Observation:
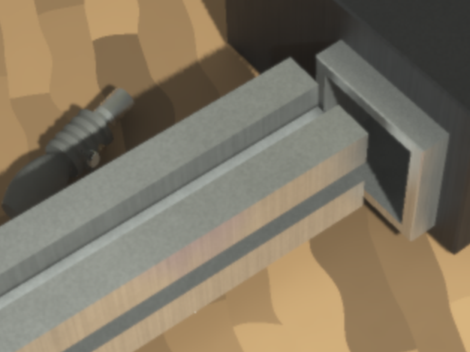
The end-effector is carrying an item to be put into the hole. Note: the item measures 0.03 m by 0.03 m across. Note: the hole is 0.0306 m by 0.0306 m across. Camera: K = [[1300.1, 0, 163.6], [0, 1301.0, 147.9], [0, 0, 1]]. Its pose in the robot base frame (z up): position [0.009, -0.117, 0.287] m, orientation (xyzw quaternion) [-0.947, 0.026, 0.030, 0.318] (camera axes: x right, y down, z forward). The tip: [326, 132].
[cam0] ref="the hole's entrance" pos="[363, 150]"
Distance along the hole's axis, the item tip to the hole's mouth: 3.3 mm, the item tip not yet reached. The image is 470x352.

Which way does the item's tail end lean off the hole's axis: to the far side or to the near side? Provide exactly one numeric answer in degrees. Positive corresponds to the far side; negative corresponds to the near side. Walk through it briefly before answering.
If it were straight, the item would be seen about 66° from end-on
It's seen about 67° from end-on
Its tail end leans 67 - 66 = 1° to the far side, so its tip points to the near side
Answer: 1
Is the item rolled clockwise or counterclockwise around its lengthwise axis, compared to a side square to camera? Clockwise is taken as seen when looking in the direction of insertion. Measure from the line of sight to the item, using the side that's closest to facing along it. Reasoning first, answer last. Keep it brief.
Across its tip, its midline runs from [290, 95] to [365, 171]
Square to the camera, that would run from [295, 81] to [358, 183]
So it's rolled about 30° counterclockwise
Answer: counterclockwise
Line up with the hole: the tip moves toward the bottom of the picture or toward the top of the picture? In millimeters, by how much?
8.8 mm down
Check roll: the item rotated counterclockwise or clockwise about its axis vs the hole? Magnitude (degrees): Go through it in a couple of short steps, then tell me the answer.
Across its tip, its midline runs from [290, 95] to [365, 171]
Matched to the hole, that would run from [290, 95] to [365, 171]
So it's rolled about 0°
Answer: 0°
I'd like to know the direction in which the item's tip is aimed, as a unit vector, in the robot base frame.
[0.85, 0.53, 0.00]
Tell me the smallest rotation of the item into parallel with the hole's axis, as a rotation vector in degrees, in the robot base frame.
[0, 0, 2]
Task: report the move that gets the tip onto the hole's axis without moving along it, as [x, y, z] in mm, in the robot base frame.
[5.7, -8.3, 0.0]
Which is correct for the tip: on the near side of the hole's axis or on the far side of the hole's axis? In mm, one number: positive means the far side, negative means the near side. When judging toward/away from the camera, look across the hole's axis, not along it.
4.9
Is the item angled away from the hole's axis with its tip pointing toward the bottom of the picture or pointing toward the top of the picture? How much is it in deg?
2° down
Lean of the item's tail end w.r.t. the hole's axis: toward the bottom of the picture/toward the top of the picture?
up
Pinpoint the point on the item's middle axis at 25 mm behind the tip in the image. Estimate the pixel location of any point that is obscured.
[246, 181]
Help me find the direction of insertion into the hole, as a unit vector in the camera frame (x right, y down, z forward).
[0.81, -0.51, 0.31]
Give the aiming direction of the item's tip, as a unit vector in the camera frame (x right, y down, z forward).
[0.83, -0.49, 0.28]
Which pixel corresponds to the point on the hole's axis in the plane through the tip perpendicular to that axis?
[353, 157]
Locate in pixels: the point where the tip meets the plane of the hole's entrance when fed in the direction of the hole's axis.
[337, 125]
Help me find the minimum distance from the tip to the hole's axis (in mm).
10.1
